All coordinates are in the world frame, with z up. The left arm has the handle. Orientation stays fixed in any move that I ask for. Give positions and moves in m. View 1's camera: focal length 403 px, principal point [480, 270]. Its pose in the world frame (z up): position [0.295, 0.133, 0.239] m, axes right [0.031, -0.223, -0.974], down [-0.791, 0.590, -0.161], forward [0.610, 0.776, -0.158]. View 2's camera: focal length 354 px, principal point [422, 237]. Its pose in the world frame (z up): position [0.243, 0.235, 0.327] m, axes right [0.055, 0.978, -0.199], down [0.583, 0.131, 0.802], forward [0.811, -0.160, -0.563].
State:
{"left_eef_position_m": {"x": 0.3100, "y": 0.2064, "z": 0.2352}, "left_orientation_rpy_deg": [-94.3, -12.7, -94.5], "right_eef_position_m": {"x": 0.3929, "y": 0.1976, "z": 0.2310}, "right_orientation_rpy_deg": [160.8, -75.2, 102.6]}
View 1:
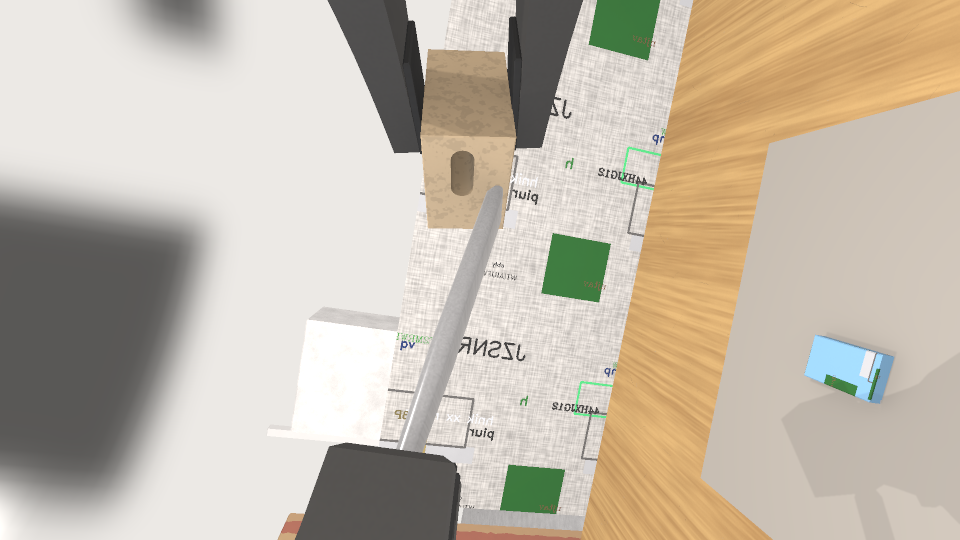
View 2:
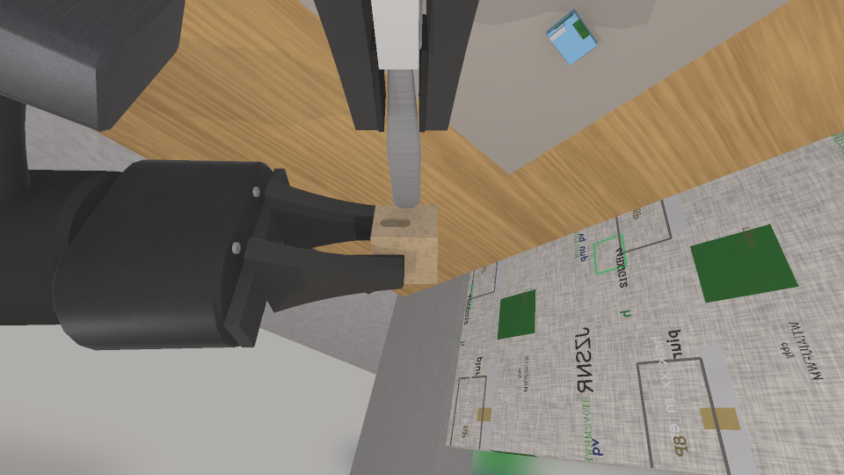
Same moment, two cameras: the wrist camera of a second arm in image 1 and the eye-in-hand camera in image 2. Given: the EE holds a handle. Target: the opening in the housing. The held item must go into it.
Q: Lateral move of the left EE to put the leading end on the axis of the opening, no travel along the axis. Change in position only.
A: {"x": -0.0007, "y": -0.0032, "z": 0.0096}
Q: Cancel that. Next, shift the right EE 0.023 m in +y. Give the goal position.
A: {"x": 0.3929, "y": 0.2206, "z": 0.2310}
